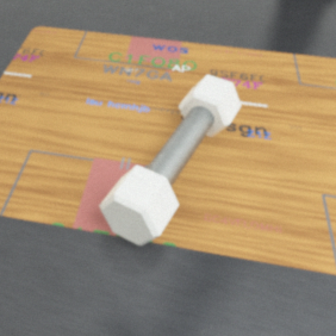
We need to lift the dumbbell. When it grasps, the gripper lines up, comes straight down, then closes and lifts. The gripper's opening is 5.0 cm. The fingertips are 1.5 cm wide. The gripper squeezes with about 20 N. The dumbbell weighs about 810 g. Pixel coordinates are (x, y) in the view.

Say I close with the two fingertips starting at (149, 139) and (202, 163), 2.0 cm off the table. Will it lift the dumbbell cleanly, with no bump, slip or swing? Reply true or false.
true
